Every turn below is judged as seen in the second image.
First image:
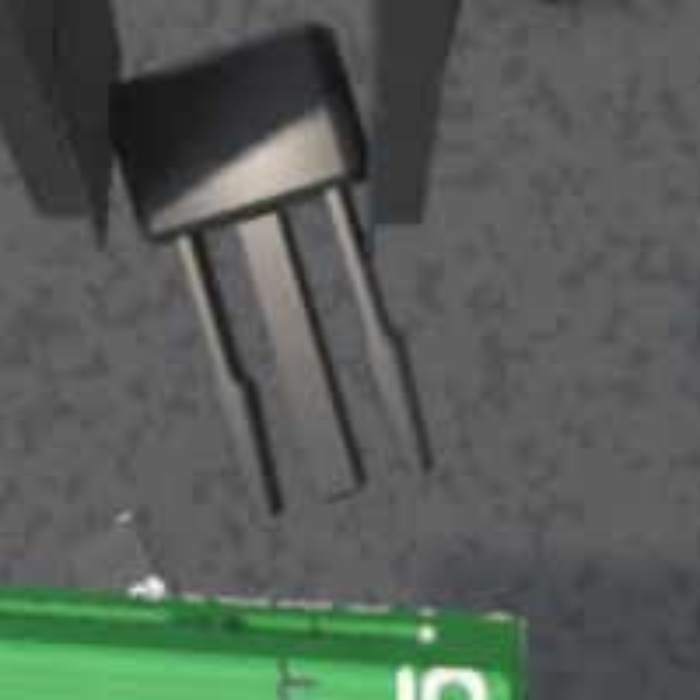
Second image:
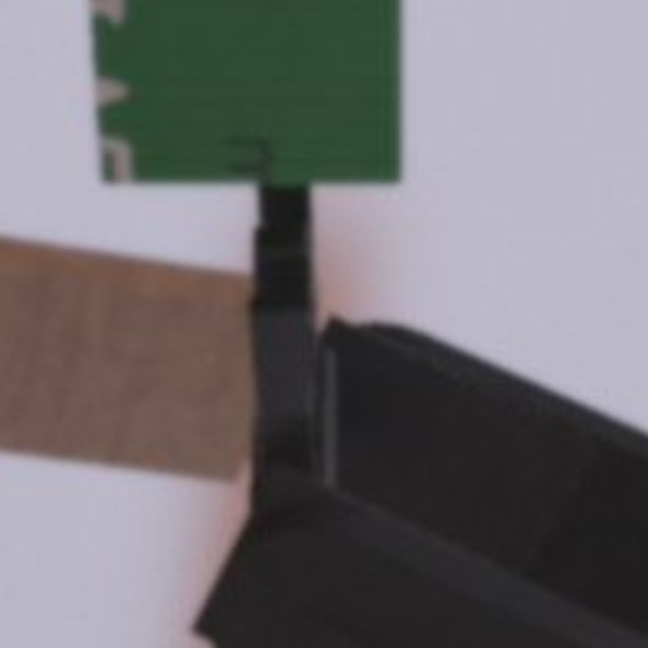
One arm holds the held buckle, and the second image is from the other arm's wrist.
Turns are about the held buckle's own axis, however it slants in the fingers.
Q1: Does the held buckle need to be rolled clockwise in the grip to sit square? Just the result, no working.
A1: yes
